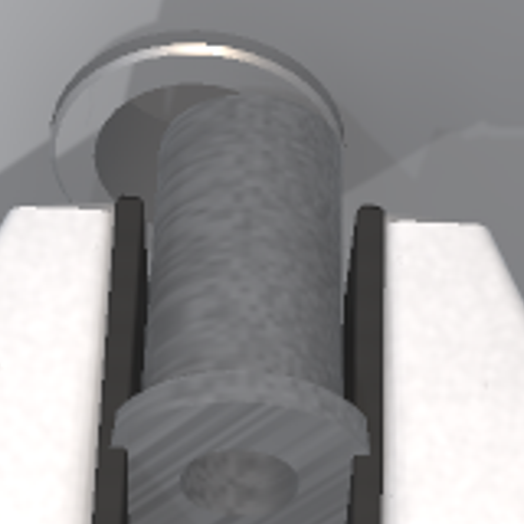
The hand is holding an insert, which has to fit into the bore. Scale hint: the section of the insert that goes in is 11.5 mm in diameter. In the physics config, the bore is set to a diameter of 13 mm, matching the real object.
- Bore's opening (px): (196, 160)
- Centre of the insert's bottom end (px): (250, 156)
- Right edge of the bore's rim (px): (298, 166)
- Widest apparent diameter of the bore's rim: 205 px
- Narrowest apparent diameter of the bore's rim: 148 px
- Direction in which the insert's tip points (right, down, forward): [0.01, -0.71, 0.71]
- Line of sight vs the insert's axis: 49 degrees
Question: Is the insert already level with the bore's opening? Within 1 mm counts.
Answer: Yes
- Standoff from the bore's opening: 0.7 mm
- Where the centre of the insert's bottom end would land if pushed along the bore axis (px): (251, 148)
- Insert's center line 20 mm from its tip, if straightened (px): (240, 401)
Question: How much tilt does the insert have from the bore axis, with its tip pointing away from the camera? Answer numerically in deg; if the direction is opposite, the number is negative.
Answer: -5
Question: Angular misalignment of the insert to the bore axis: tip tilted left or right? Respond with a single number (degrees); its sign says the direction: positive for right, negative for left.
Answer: 0
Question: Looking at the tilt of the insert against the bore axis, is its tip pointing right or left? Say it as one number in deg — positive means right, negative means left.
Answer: 0
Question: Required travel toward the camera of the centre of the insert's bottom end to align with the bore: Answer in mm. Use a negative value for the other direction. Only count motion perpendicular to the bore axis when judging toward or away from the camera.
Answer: -1.3
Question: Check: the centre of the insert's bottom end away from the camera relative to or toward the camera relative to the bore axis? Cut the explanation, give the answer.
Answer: Toward
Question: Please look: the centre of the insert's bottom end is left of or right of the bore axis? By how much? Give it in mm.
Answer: Right, 3.4 mm
